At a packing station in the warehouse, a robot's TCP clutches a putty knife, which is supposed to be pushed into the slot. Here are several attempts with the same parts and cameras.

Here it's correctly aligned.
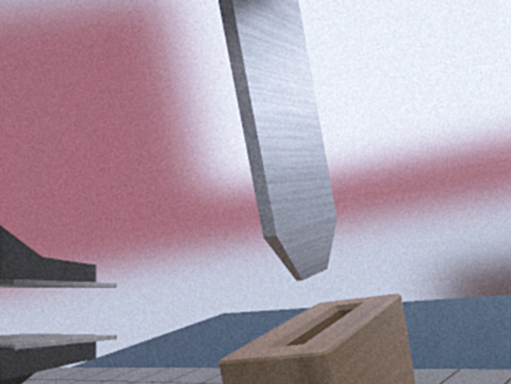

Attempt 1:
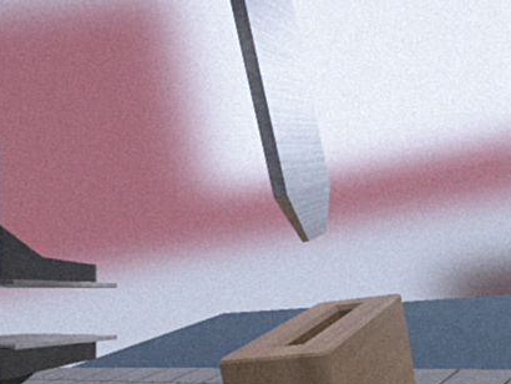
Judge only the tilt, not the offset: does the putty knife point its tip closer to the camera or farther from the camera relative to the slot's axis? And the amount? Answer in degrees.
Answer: 2° farther

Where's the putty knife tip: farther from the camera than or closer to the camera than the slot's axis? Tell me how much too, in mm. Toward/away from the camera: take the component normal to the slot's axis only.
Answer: 2.2 mm farther

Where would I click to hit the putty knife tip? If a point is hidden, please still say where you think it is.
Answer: (315, 237)

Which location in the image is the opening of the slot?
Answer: (321, 322)

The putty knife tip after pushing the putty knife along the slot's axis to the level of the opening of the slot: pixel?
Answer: (329, 318)

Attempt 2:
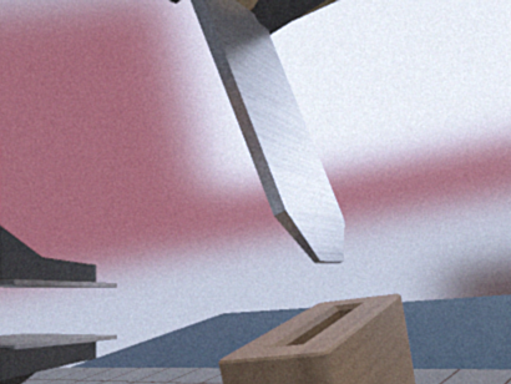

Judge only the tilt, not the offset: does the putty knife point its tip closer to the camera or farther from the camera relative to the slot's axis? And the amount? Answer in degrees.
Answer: 14° closer

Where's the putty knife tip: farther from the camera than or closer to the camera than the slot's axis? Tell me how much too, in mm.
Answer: 1.0 mm farther

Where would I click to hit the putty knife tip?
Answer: (330, 262)

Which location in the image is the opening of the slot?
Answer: (321, 322)

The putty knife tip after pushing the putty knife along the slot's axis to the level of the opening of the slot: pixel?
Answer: (339, 317)

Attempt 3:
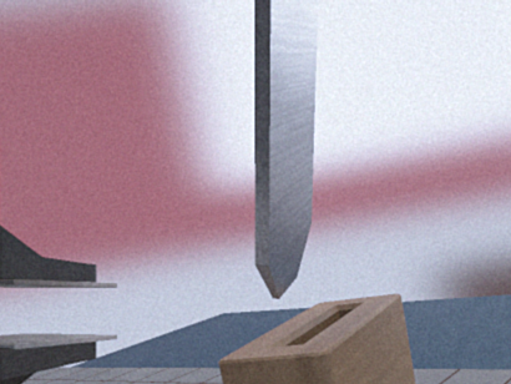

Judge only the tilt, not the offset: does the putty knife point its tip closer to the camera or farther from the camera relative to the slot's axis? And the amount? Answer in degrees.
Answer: 13° farther

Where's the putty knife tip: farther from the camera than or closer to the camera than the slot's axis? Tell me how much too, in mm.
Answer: 1.3 mm farther

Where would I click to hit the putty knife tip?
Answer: (285, 287)

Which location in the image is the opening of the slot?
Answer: (321, 322)

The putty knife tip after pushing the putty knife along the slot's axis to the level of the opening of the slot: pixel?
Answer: (292, 326)

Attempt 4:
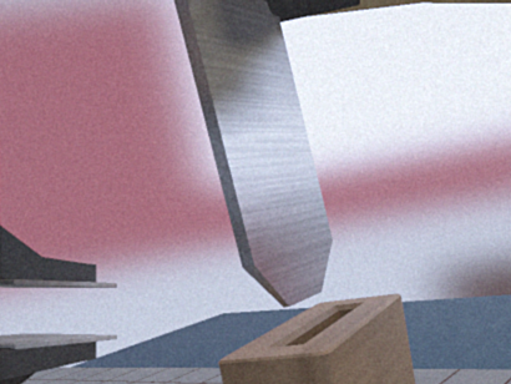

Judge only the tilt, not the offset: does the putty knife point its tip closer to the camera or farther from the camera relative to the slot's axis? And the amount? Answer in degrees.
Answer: 2° closer

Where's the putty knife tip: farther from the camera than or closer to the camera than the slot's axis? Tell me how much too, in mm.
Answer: 1.2 mm closer

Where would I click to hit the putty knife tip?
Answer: (303, 299)

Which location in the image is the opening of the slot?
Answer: (321, 322)

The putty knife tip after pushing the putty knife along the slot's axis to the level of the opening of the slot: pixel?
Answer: (308, 325)

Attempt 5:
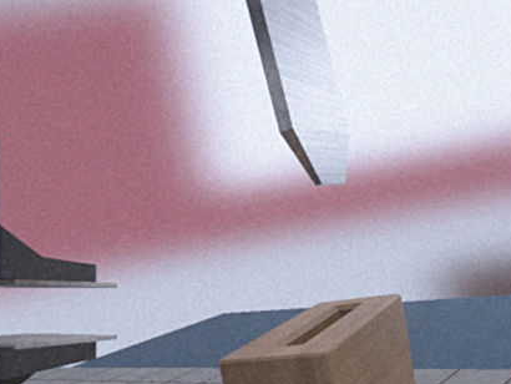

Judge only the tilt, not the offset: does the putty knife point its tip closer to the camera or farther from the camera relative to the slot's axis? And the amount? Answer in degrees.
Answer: 3° closer

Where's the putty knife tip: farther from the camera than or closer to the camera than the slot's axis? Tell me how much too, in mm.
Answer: 2.3 mm closer

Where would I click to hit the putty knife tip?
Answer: (331, 184)

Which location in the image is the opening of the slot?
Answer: (321, 322)

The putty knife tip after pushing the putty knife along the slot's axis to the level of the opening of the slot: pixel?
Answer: (354, 318)

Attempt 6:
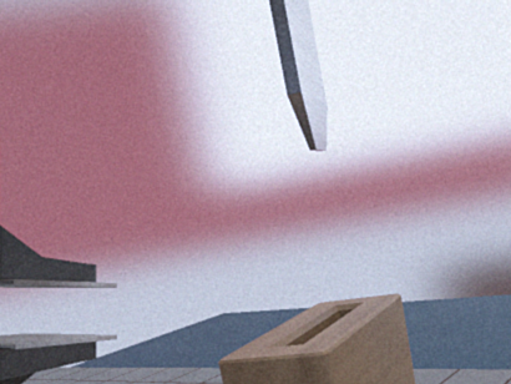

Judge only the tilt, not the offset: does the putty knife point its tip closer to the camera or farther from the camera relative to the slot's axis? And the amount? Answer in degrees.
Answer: 1° farther

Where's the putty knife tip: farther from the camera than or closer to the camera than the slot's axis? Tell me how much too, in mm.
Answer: 2.8 mm farther

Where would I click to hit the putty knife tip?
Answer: (318, 150)

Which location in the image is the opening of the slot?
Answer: (321, 322)

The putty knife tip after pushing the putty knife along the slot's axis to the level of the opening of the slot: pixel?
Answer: (347, 314)

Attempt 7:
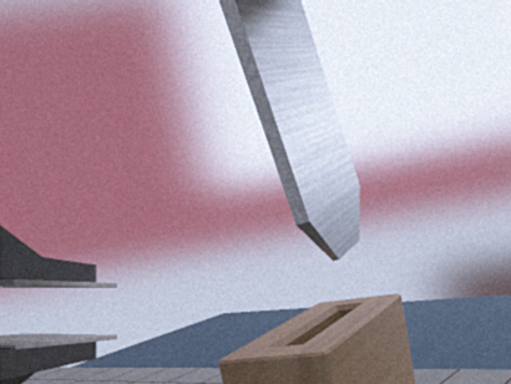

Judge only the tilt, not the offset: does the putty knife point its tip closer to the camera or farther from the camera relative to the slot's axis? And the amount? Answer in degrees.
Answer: 6° farther

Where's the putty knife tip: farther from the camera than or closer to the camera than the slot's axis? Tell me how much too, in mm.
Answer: 2.2 mm closer

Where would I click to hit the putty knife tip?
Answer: (346, 250)

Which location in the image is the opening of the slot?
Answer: (321, 322)

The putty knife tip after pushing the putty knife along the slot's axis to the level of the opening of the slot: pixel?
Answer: (358, 318)
